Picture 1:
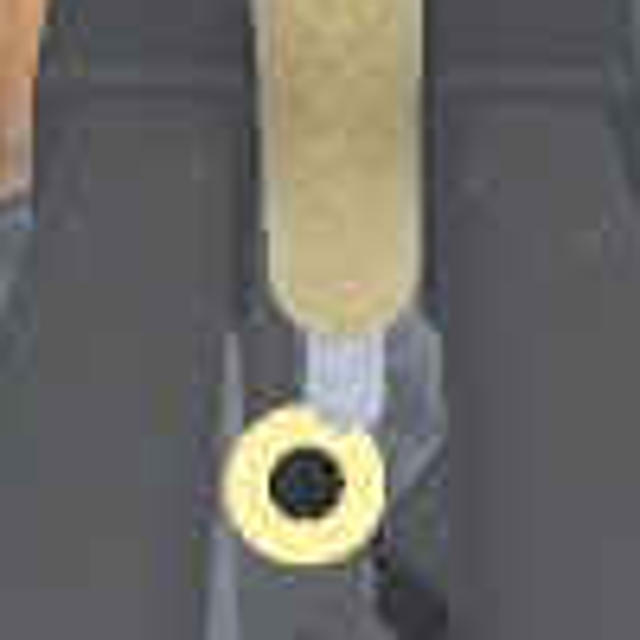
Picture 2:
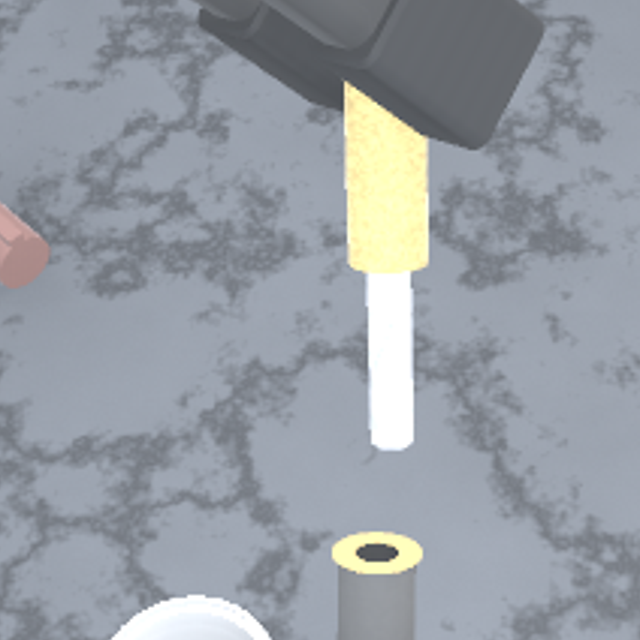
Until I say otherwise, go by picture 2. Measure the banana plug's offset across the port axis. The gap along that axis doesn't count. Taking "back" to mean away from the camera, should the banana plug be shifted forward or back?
back
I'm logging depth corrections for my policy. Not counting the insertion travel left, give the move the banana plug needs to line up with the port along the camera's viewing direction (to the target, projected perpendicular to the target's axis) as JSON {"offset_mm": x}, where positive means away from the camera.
{"offset_mm": 1.5}
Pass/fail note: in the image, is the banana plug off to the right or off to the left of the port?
Off to the right
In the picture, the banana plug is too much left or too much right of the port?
Too much right
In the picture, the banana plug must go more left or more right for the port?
More left
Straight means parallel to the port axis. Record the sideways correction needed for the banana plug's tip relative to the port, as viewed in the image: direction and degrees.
Left, 2°
